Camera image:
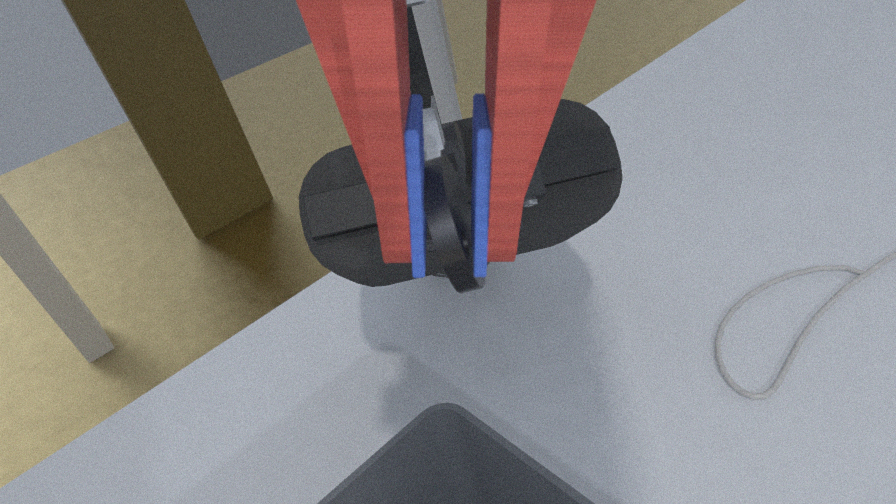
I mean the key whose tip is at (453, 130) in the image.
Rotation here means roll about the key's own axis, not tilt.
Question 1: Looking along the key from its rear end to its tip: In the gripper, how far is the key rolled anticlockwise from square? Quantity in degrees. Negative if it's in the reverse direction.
19
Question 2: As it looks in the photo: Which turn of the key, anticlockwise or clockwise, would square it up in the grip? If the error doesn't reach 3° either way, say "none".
Clockwise
